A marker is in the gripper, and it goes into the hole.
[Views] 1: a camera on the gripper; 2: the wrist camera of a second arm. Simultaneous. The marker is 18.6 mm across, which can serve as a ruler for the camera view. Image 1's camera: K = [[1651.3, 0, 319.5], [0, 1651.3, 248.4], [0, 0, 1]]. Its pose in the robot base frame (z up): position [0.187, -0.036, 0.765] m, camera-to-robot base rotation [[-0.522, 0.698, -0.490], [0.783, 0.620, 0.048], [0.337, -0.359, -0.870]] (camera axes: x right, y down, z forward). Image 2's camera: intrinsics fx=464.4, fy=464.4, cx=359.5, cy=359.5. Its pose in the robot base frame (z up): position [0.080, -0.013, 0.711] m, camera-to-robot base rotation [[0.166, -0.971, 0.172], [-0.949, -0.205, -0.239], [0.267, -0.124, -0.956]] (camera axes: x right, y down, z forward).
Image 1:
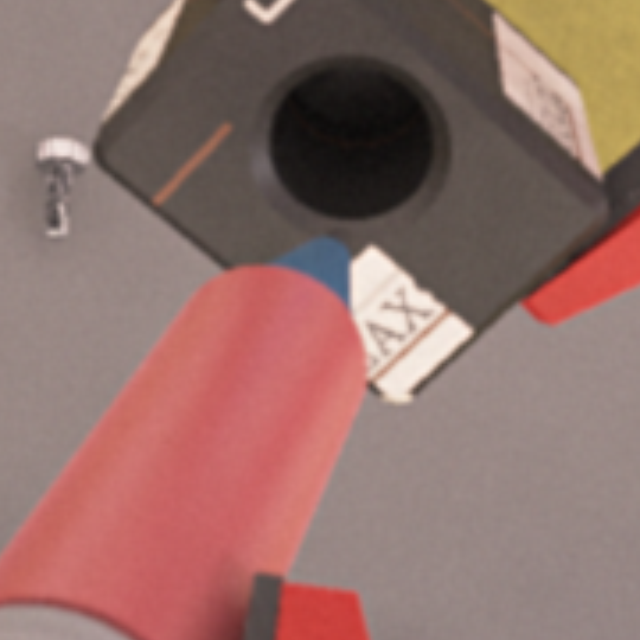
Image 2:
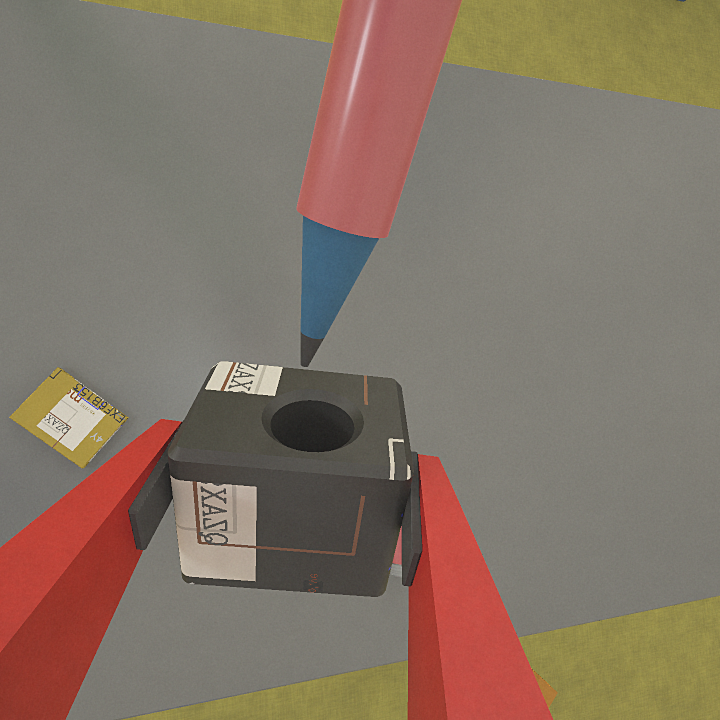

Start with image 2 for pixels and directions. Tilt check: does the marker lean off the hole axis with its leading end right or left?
left

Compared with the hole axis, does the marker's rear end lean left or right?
right

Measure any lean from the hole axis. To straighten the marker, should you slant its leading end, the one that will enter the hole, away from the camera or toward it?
away

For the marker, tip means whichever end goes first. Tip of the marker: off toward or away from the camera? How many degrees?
Toward, 2.9°

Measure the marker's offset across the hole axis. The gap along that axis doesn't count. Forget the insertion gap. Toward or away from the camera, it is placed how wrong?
Too far away from the camera

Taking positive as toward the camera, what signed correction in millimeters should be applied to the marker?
+4.5 mm
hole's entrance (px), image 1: (350, 151)
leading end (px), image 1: (341, 234)
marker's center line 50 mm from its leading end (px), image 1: (221, 443)
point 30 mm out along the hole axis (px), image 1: (339, 264)
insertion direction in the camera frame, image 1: [0.05, -0.43, 0.90]
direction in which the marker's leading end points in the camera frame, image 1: [0.21, -0.36, 0.91]
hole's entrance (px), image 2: (313, 417)
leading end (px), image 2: (304, 365)
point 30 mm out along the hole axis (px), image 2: (323, 297)
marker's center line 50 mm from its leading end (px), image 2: (367, 128)
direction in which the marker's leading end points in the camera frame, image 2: [-0.28, 0.86, 0.43]
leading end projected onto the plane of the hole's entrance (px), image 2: (301, 405)
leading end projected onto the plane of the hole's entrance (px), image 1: (345, 194)
